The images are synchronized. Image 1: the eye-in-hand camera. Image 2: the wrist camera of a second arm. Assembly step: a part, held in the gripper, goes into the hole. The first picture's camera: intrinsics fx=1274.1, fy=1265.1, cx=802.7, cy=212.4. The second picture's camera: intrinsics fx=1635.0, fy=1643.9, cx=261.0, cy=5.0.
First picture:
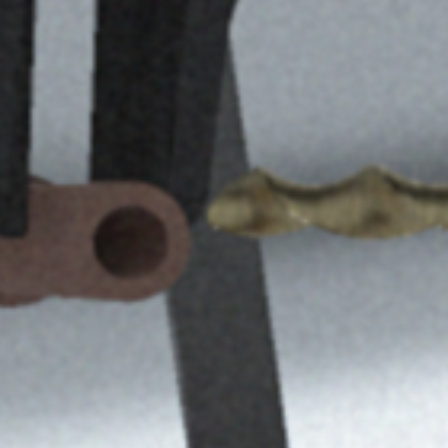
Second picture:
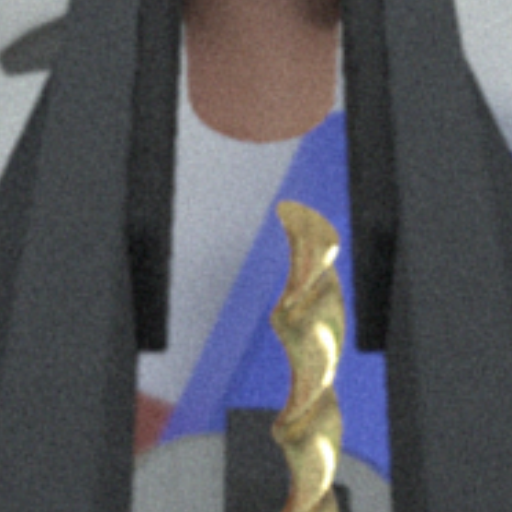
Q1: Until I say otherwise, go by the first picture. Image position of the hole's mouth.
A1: (131, 242)
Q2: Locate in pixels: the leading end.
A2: (233, 200)
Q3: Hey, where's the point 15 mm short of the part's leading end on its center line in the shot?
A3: (335, 201)
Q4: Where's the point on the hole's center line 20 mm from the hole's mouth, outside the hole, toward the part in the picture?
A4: (253, 245)
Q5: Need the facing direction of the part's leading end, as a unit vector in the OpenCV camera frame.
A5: [-0.83, -0.01, 0.56]
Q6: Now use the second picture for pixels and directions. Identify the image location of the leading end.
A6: (307, 224)
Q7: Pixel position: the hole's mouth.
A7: (261, 89)
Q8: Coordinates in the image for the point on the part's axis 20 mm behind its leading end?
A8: (306, 376)
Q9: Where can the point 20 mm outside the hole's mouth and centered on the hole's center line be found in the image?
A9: (261, 261)
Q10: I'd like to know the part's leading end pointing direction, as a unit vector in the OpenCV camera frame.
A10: [-0.02, -0.75, -0.67]
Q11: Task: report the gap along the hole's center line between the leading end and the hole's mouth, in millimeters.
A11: 11
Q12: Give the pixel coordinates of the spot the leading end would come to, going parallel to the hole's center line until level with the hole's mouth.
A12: (310, 126)
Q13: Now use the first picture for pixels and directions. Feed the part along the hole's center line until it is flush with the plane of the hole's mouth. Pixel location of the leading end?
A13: (169, 201)
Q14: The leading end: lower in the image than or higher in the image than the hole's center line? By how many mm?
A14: 4 mm higher
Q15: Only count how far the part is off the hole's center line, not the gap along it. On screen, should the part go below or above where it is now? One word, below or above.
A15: below
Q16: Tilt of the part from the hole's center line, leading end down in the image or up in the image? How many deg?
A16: 0°
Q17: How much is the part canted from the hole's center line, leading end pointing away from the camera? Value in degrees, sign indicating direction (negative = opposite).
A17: -1
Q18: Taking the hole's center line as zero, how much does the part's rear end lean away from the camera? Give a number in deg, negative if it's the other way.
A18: 1
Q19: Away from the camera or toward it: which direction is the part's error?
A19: Away from the camera.
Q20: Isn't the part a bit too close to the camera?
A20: No
